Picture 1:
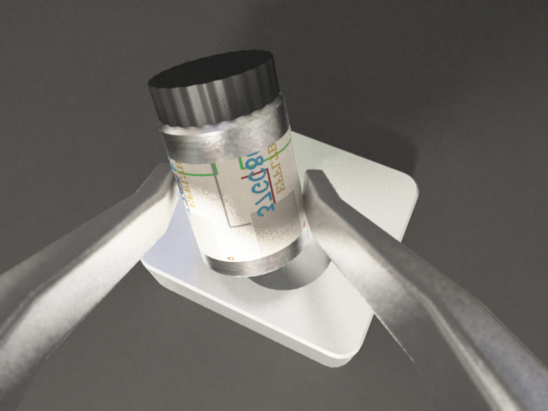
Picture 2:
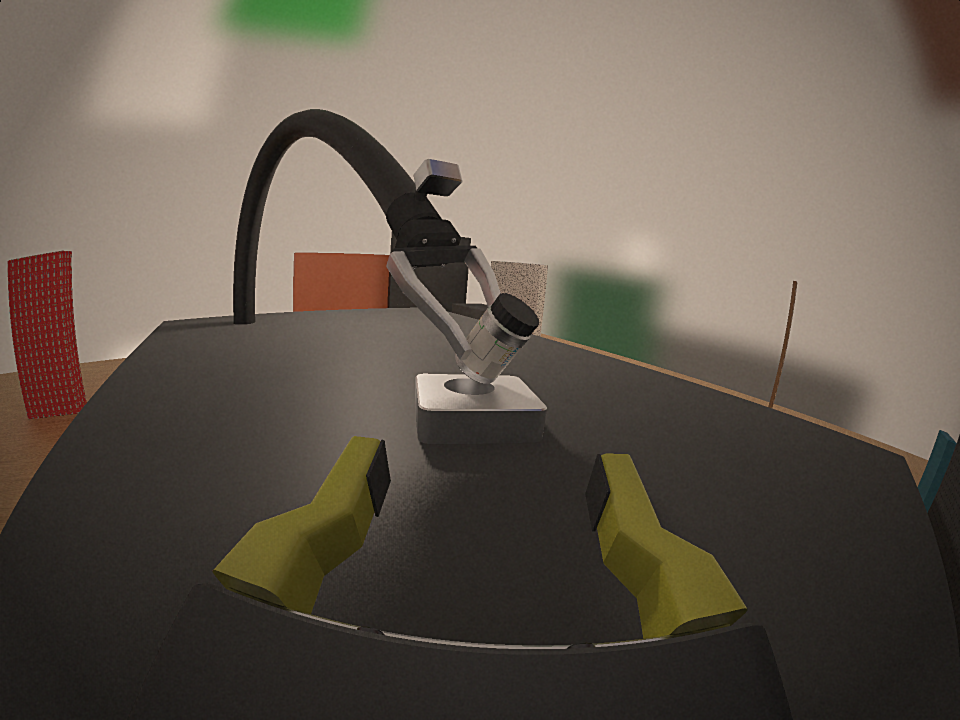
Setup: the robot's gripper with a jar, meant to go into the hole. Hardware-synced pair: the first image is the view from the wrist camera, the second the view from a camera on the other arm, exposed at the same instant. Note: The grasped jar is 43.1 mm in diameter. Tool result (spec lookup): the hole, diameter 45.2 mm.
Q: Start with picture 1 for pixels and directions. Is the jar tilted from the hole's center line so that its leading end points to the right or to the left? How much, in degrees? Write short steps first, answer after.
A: Leading end at (256, 244)
50 mm back along its center line: (225, 127)
If it were straight, that would be at (245, 182)
The difference has a component of 18.7 px to the left
At about 3.13 px/mm, that's 18.7 / 3.13 = 6.0 mm
Its top leans asin(6.0 / 50) = 7° that way, so its leading end points to the right
Answer: 7 deg right

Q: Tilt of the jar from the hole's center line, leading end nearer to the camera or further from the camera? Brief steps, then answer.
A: If it were straight, the jar would be seen about 22° from end-on
It's seen about 56° from end-on
Its top leans 56 - 22 = 34° further from the camera, so its leading end points nearer to the camera
Answer: nearer

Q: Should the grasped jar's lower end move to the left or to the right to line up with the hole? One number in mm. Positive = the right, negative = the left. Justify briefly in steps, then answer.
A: Leading end at (256, 244), hole at (283, 239)
Gap along the axis ≈ 14.5 mm
Pushed straight in, it lands at (258, 257)
Its miss has a component of 26.1 px to the left
Scale that way ≈ 2.32 px/mm
Offset = 26.1 / 2.32 = 11.3 mm
Answer: 11.3

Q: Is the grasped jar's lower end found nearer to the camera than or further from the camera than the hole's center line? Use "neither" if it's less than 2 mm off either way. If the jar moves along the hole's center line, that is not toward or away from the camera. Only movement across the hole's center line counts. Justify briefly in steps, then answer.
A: Picture 1: leading end at (256, 244), hole at (283, 239)
Picture 2: leading end at (474, 366), hole at (469, 386)
Let g be the gap along the axis, d the offset away from picture 1's camera, and s the offset to the right in picture 1
s ≈ -11.3 mm
In picture 1 it looks -1.8 mm out along the axis: 0.38 g + 0.92 d + 0.07 s = -1.8
In picture 2 it looks 17.7 mm out along the axis: 0.95 g - 0.23 d - 0.21 s = 17.7
Solving: g = 14.4 mm, d = -7.1 mm
Answer: nearer
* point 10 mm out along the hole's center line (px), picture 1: (282, 230)
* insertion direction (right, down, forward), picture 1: [0.03, 0.45, 0.89]
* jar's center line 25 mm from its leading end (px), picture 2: (489, 347)
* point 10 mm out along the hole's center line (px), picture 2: (470, 375)
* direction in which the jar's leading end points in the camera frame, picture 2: [-0.52, 0.67, 0.52]
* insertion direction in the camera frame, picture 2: [-0.08, 0.96, 0.26]
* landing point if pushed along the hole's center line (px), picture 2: (473, 382)
